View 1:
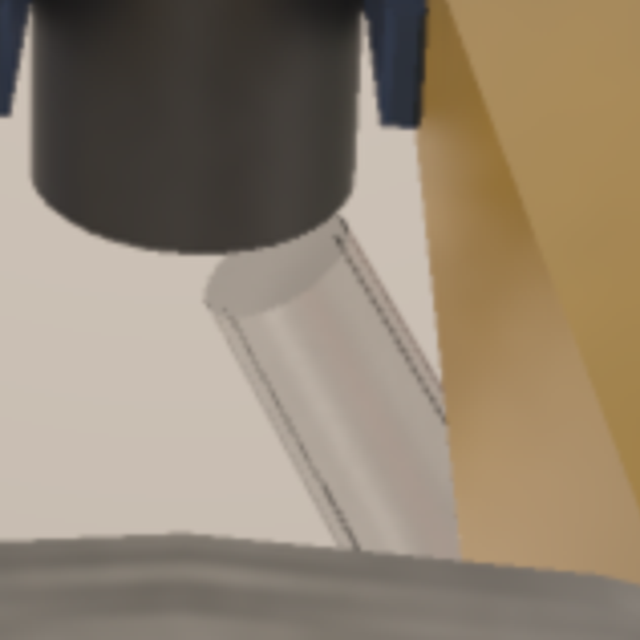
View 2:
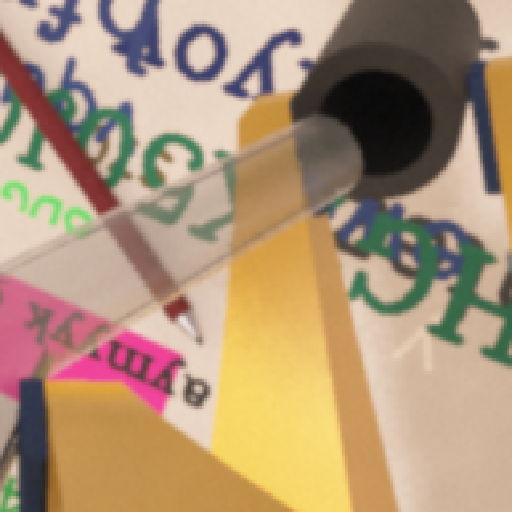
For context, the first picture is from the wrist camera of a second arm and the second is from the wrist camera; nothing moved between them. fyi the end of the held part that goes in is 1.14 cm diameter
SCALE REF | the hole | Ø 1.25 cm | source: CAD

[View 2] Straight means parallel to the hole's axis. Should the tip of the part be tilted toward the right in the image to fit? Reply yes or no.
no

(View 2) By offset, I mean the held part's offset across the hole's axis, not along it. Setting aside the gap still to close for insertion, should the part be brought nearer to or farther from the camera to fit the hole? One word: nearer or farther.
nearer

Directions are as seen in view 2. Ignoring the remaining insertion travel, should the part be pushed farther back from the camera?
No.

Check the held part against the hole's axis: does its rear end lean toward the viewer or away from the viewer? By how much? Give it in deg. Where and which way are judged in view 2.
Away, 16.2°

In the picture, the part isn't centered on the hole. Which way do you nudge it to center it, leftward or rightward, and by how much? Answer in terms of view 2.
Rightward, 3.3 mm

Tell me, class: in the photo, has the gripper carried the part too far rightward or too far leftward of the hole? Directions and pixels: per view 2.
It has carried it too far leftward.
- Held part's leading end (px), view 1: (276, 263)
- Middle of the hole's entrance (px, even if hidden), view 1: (192, 175)
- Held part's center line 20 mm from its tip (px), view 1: (430, 535)
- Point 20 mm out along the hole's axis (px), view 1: (182, 483)
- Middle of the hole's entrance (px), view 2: (374, 123)
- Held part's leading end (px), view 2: (326, 154)
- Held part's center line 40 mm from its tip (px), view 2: (66, 296)
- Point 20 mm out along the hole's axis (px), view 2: (349, 183)
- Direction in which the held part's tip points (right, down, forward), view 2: [0.76, -0.36, 0.54]
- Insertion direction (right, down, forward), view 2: [0.37, -0.35, 0.86]
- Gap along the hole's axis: 4.5 mm
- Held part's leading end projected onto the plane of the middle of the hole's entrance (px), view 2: (332, 141)
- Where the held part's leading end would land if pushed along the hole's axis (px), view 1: (279, 190)

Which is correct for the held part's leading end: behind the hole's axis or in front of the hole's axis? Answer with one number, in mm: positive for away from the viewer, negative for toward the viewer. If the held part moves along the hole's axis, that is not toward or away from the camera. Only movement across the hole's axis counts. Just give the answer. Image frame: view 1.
-1.3

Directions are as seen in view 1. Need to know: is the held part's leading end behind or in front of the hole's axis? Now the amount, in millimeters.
In front, 1.3 mm
